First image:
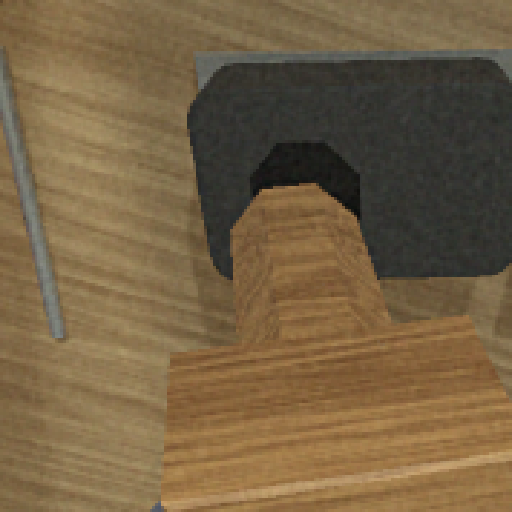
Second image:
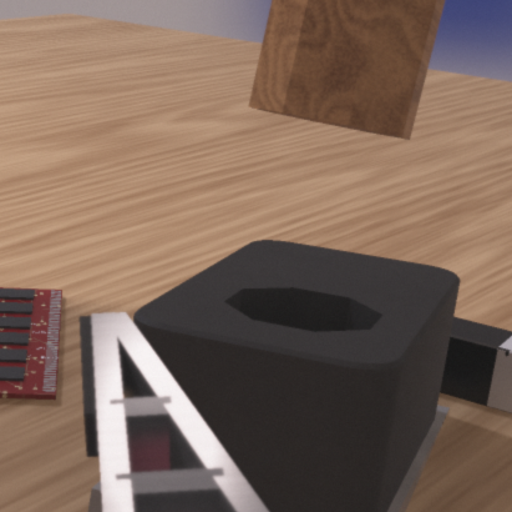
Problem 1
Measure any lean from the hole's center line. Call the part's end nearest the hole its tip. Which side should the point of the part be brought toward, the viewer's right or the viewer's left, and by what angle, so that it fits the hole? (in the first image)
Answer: The viewer's right, 9°
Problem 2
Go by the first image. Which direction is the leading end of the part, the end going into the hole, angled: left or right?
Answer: left
